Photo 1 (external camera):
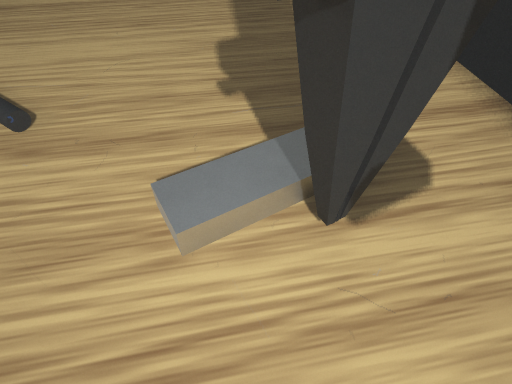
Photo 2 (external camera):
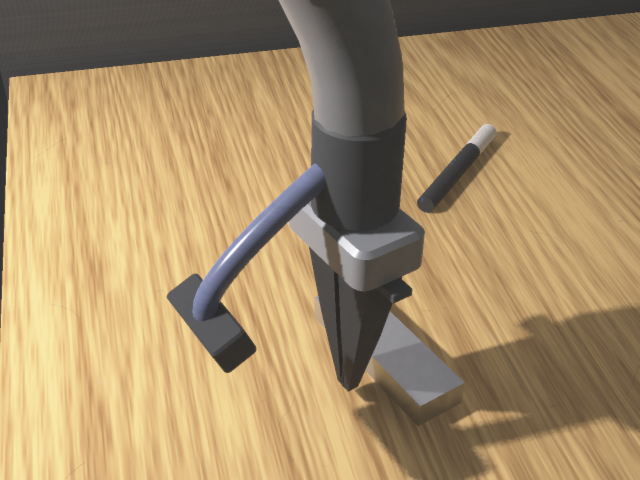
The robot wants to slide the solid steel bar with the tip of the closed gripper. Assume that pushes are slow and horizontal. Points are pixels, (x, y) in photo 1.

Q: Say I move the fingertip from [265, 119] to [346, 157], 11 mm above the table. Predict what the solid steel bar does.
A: It slides, and turns clockwise by about 25° (seen from above).
